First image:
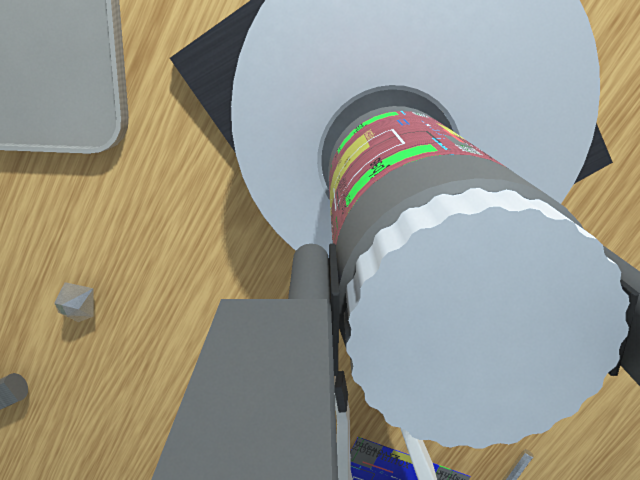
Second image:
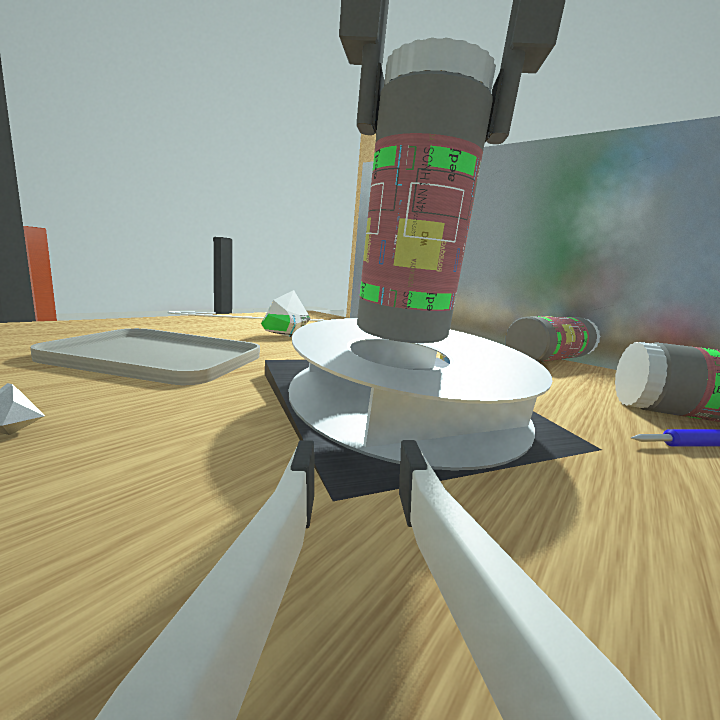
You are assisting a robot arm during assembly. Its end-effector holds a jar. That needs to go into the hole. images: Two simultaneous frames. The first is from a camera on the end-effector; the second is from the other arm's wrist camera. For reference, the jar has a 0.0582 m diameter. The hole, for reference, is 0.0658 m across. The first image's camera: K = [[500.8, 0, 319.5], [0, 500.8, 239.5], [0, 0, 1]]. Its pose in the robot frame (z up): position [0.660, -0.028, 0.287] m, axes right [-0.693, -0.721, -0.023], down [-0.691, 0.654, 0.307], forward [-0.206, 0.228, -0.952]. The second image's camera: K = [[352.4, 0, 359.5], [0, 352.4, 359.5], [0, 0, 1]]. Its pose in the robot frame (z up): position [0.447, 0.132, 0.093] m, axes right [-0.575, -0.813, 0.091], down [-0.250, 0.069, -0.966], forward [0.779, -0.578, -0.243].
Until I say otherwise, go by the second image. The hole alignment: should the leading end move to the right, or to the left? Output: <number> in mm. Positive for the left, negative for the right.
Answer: -1
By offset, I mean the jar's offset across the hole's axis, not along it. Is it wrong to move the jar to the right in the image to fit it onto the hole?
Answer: No
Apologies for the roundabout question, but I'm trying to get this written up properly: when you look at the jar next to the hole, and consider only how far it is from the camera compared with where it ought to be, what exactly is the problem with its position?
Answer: It's too close to the camera
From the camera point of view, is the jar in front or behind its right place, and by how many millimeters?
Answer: In front, 2 mm
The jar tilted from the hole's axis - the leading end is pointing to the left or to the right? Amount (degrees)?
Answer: Right, 1°
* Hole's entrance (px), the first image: (389, 160)
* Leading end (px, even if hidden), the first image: (391, 171)
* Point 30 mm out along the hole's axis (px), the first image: (400, 176)
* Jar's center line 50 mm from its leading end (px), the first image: (410, 203)
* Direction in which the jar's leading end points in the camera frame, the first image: [0.00, -0.37, 0.93]
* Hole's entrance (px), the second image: (399, 351)
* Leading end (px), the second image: (401, 331)
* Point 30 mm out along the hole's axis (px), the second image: (407, 305)
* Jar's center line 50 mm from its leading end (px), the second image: (413, 249)
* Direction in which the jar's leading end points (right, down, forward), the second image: [-0.10, 0.95, 0.31]
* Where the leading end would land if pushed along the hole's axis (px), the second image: (398, 351)
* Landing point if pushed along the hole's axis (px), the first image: (387, 164)
